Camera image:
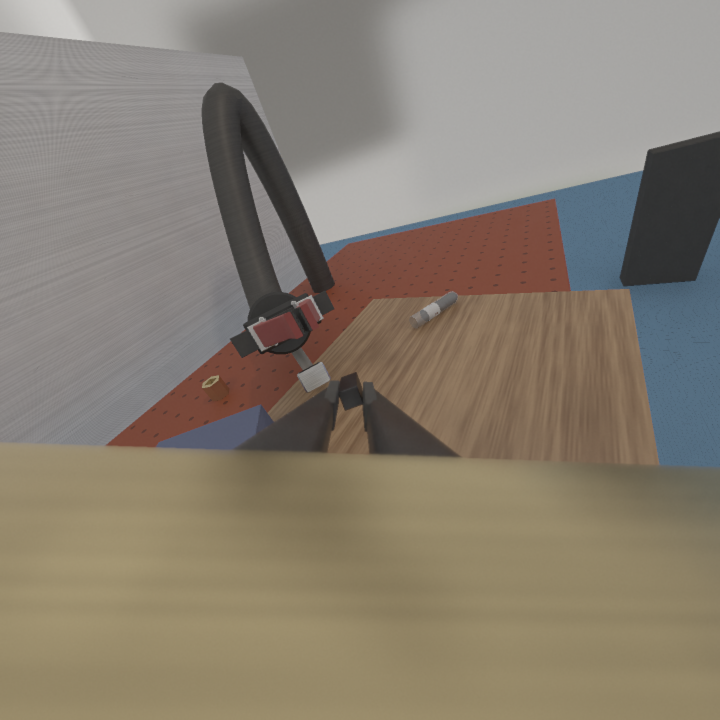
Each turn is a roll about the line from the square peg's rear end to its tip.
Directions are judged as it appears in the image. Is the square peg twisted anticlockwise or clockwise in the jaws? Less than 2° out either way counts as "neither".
anticlockwise
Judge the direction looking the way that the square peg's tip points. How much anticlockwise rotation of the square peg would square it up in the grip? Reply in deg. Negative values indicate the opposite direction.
-22.9
